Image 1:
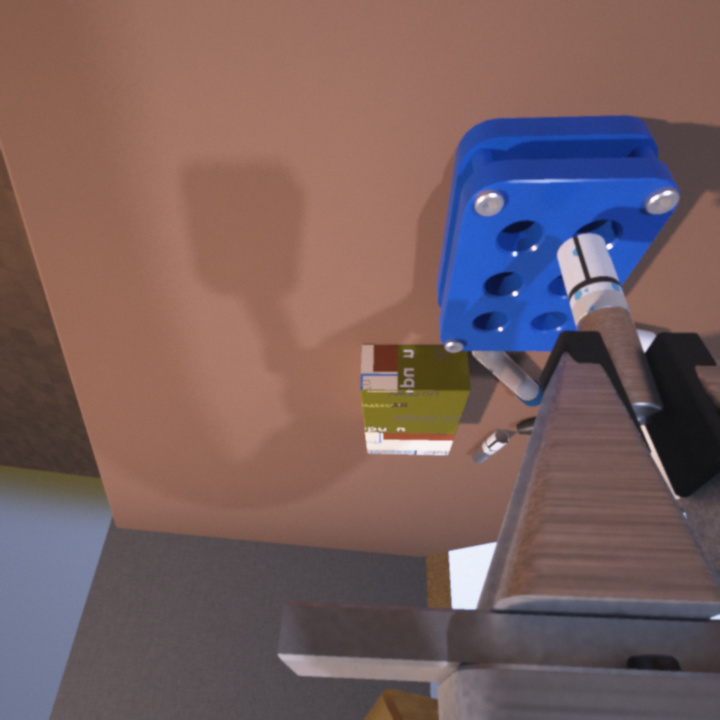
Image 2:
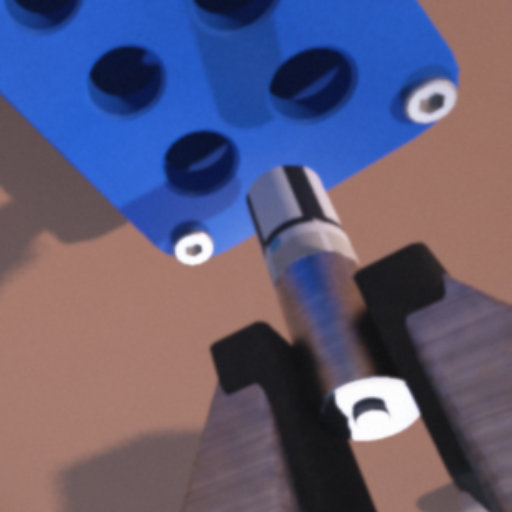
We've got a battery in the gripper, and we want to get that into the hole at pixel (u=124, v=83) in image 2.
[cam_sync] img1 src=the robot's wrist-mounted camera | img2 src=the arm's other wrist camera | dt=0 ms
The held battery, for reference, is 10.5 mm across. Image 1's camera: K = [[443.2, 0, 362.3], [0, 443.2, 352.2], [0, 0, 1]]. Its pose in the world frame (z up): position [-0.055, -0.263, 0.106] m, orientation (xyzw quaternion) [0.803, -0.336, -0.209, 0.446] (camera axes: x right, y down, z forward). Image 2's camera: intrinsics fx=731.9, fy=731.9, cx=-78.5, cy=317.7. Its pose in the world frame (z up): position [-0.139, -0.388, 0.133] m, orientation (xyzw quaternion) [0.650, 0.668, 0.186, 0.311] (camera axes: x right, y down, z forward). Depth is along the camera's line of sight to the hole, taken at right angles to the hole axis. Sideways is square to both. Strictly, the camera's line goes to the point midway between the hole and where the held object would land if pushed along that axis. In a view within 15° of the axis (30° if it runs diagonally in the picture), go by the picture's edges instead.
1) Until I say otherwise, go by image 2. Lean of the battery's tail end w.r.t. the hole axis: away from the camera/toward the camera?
away
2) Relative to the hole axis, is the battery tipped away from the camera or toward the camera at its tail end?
away
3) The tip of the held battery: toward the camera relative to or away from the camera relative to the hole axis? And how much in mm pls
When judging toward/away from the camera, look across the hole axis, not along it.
21 mm away
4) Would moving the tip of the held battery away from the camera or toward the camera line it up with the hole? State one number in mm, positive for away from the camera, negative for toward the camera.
-21
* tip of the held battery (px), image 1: [580, 249]
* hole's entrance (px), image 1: [569, 285]
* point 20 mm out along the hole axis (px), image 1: [584, 341]
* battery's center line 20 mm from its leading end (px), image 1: [601, 315]
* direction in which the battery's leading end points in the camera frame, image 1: [0.05, -0.84, 0.54]
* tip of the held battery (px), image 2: [282, 193]
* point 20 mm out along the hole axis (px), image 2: [128, 143]
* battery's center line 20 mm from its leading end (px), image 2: [314, 275]
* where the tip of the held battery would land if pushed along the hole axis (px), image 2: [270, 159]
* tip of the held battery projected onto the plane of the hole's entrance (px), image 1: [571, 218]
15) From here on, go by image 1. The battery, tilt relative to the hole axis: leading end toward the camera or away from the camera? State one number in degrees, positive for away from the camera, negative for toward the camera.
2
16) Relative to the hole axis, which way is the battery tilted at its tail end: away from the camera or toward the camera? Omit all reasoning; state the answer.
toward
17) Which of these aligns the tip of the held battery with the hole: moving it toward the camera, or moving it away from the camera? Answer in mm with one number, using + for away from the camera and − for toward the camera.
27
